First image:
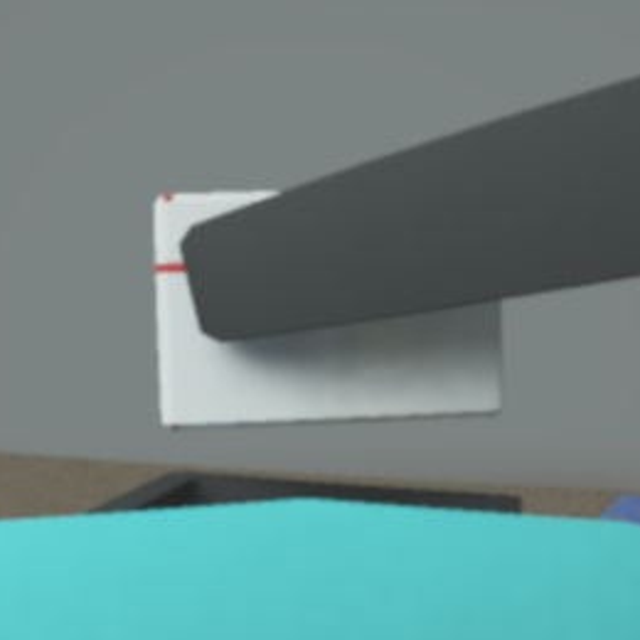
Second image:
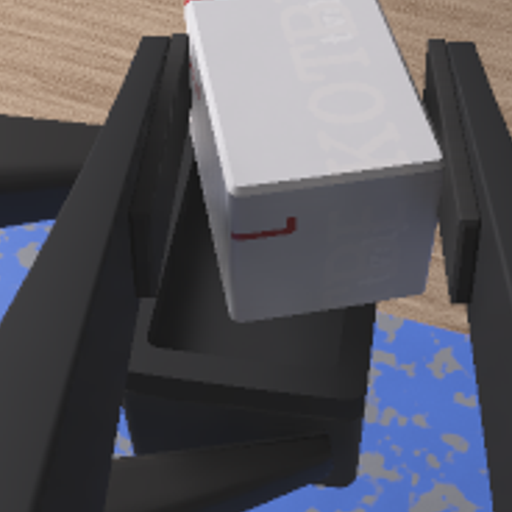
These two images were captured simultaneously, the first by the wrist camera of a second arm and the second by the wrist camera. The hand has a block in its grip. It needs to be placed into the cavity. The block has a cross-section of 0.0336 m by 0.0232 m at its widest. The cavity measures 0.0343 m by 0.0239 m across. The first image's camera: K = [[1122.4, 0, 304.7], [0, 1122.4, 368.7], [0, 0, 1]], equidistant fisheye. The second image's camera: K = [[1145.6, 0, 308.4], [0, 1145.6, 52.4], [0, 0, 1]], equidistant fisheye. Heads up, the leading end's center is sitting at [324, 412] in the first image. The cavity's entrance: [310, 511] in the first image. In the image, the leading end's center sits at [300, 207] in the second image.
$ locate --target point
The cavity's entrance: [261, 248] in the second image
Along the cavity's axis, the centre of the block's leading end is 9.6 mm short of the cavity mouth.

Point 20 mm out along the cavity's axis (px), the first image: [315, 316]
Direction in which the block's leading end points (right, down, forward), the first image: [0.03, 1.00, 0.07]
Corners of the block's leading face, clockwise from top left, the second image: [195, 129], [353, 110], [420, 293], [236, 321]
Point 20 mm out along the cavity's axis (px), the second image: [258, 147]
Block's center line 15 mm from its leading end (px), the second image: [304, 119]
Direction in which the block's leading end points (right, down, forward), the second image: [-0.04, 0.77, 0.64]
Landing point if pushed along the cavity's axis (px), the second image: [299, 253]
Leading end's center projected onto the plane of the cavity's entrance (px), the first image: [321, 501]

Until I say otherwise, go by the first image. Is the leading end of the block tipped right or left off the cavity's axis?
Right

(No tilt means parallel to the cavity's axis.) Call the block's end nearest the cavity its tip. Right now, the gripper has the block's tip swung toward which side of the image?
Right

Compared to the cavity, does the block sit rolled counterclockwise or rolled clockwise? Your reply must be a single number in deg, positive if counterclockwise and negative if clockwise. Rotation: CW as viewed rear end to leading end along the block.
+20

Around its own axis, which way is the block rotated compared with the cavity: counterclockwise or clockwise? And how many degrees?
20° counterclockwise

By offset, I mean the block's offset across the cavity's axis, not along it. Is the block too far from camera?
Yes

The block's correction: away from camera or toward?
Toward the camera.

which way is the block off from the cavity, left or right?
right

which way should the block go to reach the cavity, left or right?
left

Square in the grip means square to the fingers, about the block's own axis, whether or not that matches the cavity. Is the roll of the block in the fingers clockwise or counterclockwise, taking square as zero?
Counterclockwise

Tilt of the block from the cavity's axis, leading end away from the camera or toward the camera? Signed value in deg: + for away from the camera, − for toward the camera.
-2

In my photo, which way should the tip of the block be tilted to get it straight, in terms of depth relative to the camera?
Away from the camera

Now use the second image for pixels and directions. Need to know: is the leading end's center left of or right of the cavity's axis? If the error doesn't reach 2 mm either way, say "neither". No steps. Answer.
Right
